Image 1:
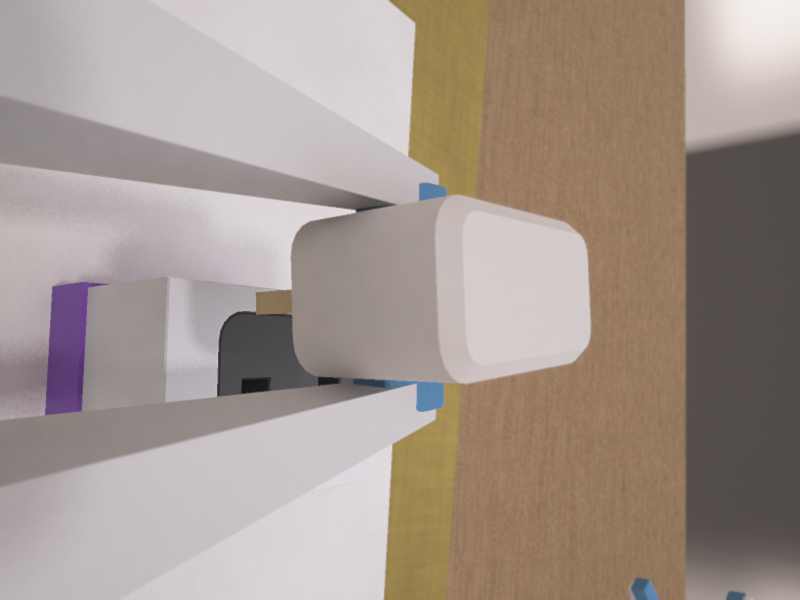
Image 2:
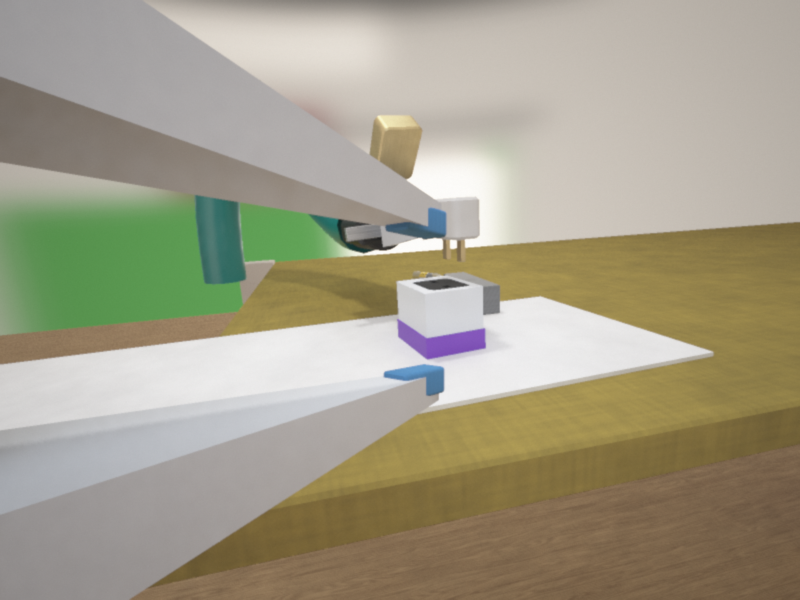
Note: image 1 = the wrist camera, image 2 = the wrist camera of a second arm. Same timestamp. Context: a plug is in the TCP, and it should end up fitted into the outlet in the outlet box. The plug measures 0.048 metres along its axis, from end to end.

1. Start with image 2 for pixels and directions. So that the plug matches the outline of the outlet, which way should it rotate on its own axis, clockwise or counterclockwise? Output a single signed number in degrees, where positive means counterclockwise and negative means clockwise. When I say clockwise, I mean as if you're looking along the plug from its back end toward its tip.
-4
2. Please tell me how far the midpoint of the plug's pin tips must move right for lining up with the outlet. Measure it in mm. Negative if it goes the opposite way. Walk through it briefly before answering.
Tip at (453, 260), outlet at (440, 283)
Gap along the axis ≈ 15.5 mm
Pushed straight in, it lands at (454, 279)
Its miss has a component of 14.5 px right
Scale that way ≈ 1.27 px/mm
Offset = 14.5 / 1.27 = 11.4 mm
So: -11.4
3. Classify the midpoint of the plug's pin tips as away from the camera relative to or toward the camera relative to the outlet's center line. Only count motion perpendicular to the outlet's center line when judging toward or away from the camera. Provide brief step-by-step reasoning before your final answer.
Image 2: tip at (453, 260), outlet at (440, 283)
Image 1: tip at (311, 303), outlet at (295, 388)
Let g be the gap along the axis, d the offset away from image 2's camera, and s the offset to the right in image 2
s ≈ 11.4 mm
In image 2 it looks 18.4 mm out along the axis: 0.98 g + 0.18 d = 18.4
In image 1 it looks 1.8 mm out along the axis: 0.67 g - 0.69 d + 0.27 s = 1.8
Solving: g = 15.6 mm, d = 17.0 mm
So: away
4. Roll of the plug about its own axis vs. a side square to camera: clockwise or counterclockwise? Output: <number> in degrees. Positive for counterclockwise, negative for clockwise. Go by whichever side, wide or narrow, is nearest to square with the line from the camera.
+31
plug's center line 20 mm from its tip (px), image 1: (389, 298)
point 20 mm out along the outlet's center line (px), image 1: (361, 392)
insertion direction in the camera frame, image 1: [-0.78, 0.05, 0.62]
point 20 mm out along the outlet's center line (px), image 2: (439, 258)
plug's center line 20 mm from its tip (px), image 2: (453, 235)
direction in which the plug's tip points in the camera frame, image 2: [0.06, 0.97, 0.23]
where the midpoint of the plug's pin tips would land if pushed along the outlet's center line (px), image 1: (260, 306)
